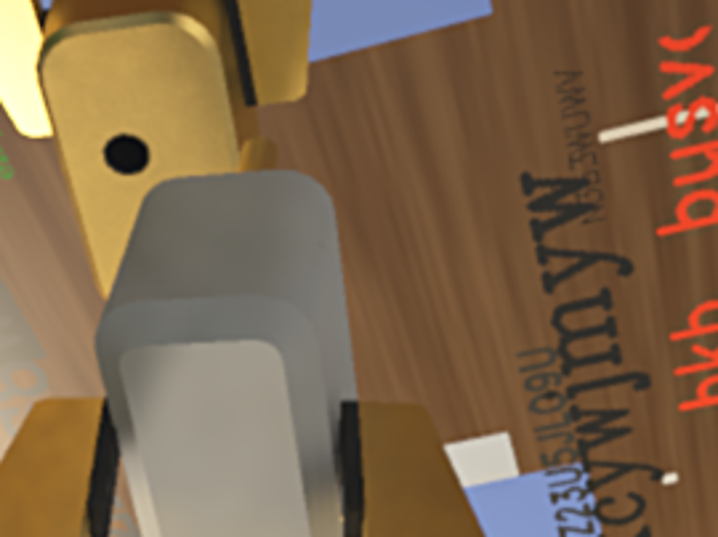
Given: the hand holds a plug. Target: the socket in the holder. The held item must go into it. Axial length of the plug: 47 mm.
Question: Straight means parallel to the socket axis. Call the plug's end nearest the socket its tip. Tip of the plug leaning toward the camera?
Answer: No

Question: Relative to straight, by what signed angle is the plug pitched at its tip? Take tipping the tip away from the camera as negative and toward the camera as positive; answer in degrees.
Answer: -2°

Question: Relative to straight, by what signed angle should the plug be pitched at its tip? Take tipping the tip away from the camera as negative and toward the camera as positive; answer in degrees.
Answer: +2°

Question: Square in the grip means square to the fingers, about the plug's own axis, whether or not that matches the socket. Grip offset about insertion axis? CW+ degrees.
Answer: -8°

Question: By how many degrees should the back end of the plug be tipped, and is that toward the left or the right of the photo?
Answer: 6°, toward the right.

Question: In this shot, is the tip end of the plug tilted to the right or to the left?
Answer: It's tilted to the right.

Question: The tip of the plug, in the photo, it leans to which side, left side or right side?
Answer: right

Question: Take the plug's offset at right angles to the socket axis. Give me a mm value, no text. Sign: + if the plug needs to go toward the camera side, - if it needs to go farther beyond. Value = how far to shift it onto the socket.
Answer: -7.2

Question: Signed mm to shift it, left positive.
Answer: 16.0 mm
